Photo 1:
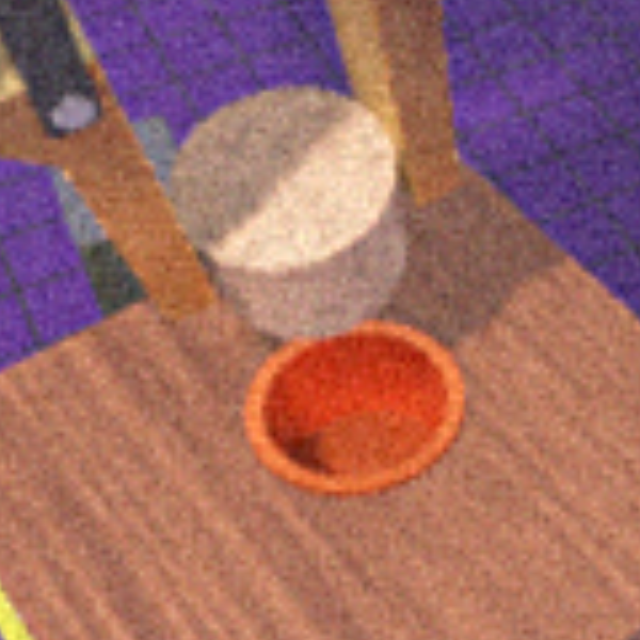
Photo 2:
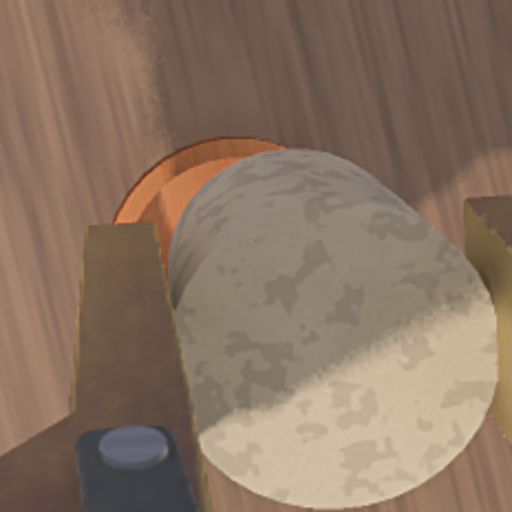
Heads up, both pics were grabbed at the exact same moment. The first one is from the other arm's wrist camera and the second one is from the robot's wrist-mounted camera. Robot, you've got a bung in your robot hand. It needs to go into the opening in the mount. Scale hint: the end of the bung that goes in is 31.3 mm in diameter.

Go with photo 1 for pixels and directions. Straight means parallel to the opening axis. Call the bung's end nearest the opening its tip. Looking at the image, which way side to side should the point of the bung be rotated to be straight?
Left

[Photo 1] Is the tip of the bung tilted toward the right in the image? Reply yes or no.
yes

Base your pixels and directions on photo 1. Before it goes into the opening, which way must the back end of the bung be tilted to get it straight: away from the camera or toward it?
The back end must be tilted 9° away from the camera.

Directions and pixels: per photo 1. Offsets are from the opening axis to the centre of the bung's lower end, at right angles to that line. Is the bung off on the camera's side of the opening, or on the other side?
the other side

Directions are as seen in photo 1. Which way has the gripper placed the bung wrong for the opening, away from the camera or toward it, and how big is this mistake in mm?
Away from the camera, 7 mm.

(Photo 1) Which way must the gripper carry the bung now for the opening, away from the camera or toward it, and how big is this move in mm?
Toward the camera, 7 mm.

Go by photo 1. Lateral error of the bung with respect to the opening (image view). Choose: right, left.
Left

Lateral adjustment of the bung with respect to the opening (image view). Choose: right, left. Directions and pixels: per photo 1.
Right

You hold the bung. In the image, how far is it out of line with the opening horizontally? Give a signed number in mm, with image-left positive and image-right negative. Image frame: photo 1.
+2 mm
